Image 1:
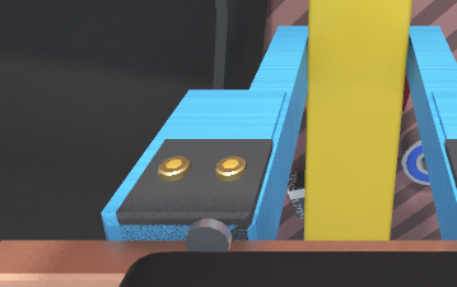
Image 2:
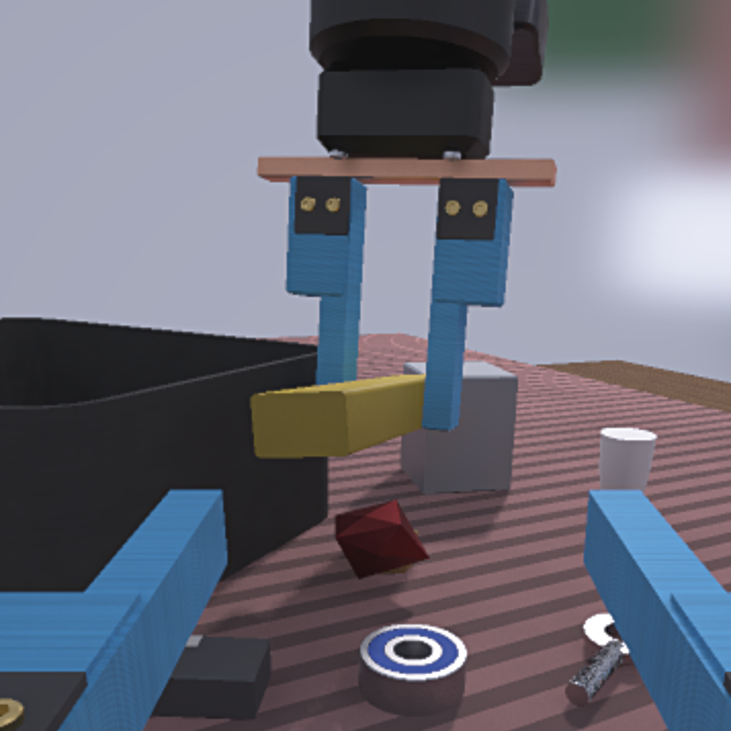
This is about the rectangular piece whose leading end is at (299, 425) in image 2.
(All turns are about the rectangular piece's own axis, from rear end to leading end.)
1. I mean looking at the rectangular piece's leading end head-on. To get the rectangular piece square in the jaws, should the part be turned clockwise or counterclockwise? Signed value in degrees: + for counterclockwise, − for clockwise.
-7
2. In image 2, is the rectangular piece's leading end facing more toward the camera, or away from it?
Toward
